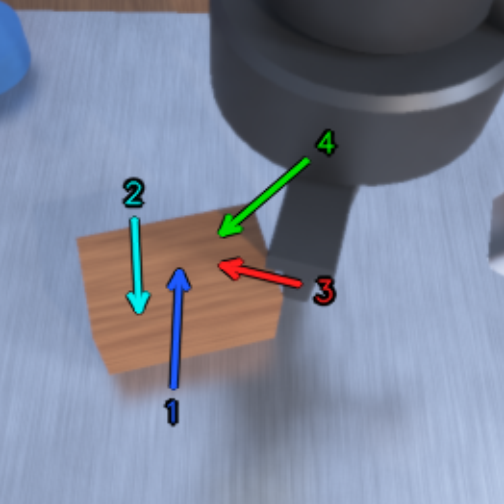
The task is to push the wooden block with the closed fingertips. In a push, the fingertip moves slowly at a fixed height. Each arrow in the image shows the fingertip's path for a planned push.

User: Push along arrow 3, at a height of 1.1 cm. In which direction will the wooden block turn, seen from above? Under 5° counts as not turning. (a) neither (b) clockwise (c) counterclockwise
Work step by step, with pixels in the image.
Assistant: The push goes from [298, 284] to [222, 265].
In the image, it goes mostly left.
The center of mass is at [179, 290]. Projected to the push's height, it's at [181, 299].
The push's line passes above the center of mass.
Pushing left, above the center of mass, turns it counterclockwise.
Answer: c
